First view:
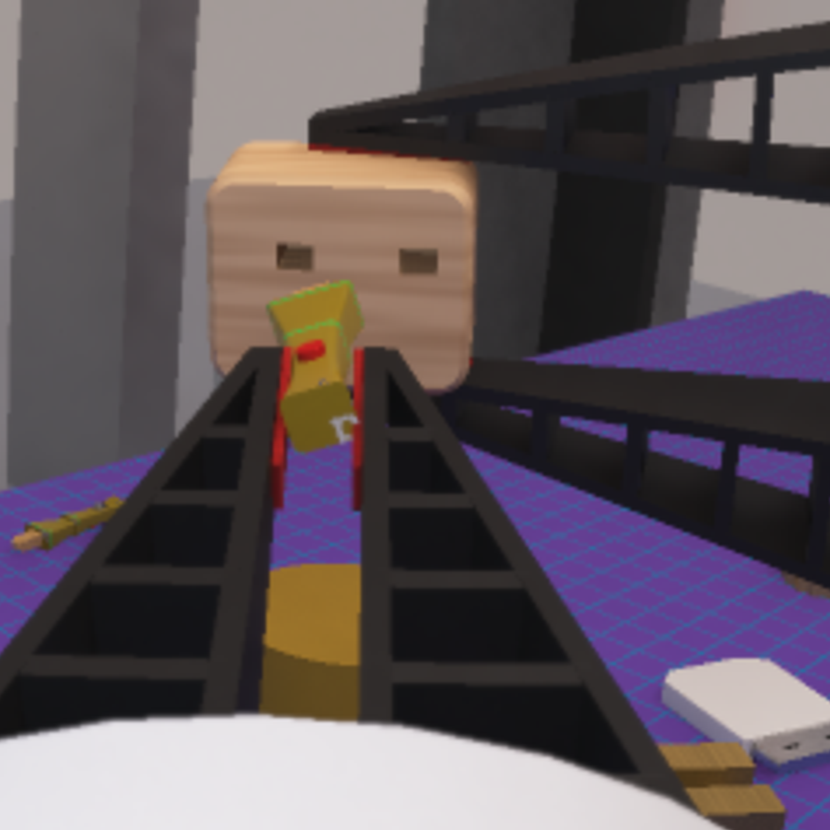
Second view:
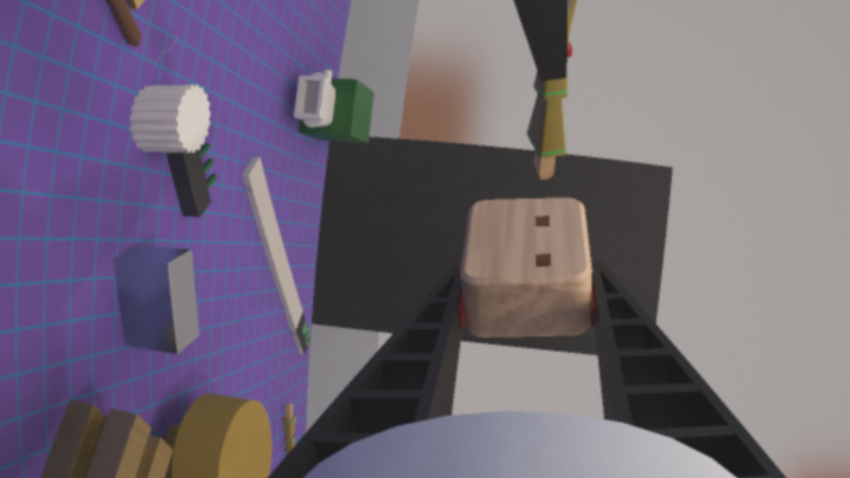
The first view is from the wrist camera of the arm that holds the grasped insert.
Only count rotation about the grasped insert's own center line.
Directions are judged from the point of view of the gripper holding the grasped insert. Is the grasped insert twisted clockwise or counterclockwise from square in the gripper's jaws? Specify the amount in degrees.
Counterclockwise, 16.7 degrees

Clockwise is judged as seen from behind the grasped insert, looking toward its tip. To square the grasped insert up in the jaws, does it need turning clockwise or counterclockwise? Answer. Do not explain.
Clockwise
